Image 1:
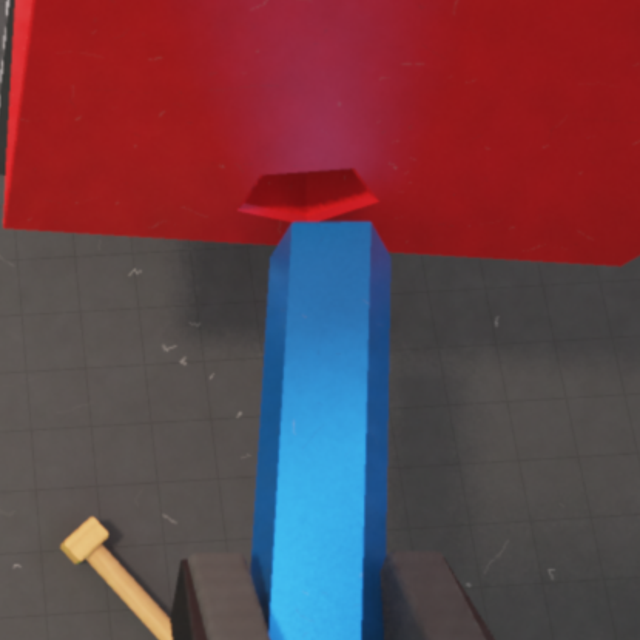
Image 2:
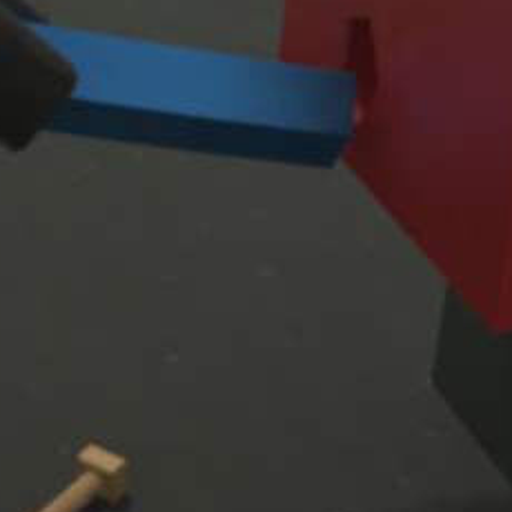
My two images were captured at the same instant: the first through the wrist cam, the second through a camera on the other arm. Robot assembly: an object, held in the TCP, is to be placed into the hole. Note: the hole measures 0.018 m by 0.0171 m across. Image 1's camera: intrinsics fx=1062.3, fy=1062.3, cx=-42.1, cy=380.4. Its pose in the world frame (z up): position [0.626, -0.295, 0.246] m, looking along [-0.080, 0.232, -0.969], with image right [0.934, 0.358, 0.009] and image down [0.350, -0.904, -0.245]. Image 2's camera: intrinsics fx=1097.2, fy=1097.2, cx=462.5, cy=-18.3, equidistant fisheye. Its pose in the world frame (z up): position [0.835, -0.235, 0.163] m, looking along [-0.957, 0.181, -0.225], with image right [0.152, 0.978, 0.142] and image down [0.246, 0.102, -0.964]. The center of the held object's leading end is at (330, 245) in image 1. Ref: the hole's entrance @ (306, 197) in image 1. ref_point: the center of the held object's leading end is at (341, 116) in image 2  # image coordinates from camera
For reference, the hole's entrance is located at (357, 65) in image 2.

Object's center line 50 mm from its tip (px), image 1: (317, 568)
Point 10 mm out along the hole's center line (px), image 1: (308, 261)
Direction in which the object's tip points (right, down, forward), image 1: [0.16, -0.92, 0.36]
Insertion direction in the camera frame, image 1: [0.06, -0.97, 0.25]
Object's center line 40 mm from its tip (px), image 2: (110, 83)
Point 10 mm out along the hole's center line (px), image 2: (303, 65)
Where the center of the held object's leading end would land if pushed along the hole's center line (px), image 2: (364, 115)
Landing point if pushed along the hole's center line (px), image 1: (329, 218)

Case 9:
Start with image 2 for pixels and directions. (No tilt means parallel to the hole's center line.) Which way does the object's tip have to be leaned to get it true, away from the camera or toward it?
Away

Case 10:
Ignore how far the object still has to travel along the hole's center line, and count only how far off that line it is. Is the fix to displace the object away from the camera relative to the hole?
Yes

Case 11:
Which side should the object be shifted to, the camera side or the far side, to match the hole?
The far side, 2.9 mm.

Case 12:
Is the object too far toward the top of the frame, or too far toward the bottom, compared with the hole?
Too far toward the bottom

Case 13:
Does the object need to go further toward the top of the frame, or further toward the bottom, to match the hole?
Further toward the top

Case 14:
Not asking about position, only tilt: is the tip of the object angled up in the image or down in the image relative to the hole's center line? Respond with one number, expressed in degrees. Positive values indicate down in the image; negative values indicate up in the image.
+8.6

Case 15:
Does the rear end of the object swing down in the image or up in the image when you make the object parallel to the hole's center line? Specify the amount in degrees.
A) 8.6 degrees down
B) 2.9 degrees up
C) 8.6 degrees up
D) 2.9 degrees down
A
